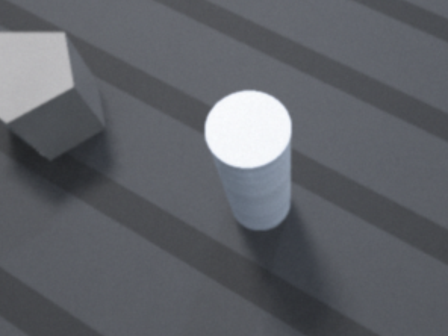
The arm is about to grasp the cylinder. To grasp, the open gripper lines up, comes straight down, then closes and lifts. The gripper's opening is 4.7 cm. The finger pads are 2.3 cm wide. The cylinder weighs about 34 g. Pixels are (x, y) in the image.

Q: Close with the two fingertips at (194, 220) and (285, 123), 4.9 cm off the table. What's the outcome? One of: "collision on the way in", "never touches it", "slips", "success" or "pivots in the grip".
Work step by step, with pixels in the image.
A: Way in: clear.
The fingers overlap it by 2.2 cm from their tips.
Width at the pads: 2.7 cm
Once gripped, the pads press on it head-on.
Weight: about 34 g
Center of mass: (255, 171), 0.0 cm horizontally from the middle of where it's gripped
The pads can hold that.
Answer: success
